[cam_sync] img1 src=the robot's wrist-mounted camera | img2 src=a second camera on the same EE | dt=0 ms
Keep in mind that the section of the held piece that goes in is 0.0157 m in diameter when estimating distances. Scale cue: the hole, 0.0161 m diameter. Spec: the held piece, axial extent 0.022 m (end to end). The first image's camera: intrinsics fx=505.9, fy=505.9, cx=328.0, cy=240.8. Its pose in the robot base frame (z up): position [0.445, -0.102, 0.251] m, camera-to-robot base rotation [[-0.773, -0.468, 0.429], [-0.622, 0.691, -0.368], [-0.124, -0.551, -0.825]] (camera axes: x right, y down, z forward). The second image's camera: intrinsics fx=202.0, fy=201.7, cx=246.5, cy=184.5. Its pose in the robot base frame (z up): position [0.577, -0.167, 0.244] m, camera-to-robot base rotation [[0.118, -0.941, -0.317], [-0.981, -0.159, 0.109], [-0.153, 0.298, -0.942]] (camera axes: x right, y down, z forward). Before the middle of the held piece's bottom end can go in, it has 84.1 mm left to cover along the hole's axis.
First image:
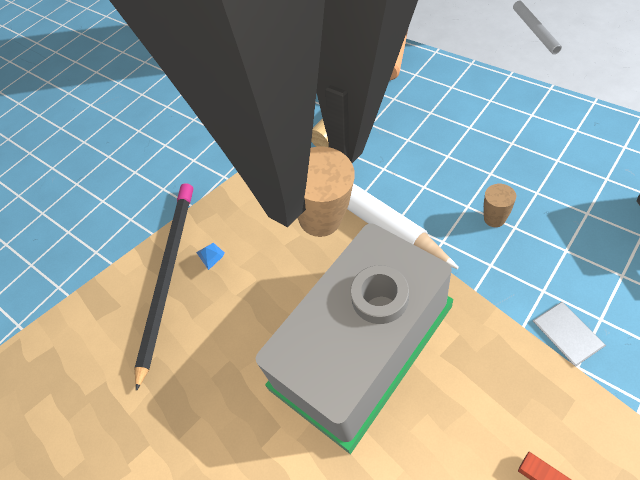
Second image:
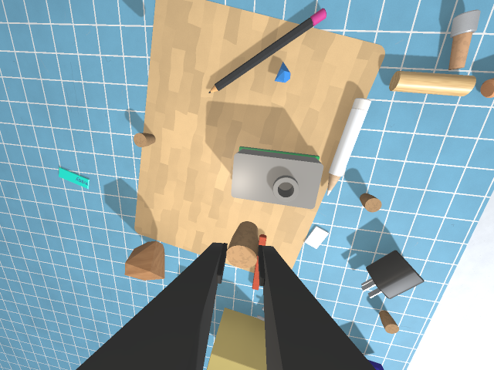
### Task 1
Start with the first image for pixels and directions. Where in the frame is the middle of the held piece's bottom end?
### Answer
(319, 218)

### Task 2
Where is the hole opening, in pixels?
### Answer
(379, 289)

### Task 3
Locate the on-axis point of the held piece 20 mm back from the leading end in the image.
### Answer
(321, 178)

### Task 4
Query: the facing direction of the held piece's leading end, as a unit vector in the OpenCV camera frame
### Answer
[-0.03, 0.46, 0.89]

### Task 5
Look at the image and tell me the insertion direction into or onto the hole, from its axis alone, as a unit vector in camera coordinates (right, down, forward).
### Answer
[0.12, 0.55, 0.83]

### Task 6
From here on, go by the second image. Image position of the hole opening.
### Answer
(285, 189)

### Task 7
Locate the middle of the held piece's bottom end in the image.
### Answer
(248, 229)

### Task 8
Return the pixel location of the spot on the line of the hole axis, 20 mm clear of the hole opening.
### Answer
(286, 197)

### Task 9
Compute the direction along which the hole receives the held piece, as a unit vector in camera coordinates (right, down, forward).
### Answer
[0.15, -0.30, 0.94]

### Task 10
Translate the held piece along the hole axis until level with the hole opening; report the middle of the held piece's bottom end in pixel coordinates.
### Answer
(260, 187)

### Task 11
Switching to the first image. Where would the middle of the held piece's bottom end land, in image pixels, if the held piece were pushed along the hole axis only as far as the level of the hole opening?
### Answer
(347, 334)

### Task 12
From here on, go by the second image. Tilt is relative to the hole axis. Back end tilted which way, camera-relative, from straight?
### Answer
Away from the camera.

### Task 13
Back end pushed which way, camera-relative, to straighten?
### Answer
Toward the camera.

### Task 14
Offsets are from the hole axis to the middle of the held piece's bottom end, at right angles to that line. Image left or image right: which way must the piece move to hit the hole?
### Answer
Image right

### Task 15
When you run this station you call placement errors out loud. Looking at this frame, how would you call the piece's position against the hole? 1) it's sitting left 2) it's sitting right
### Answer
1
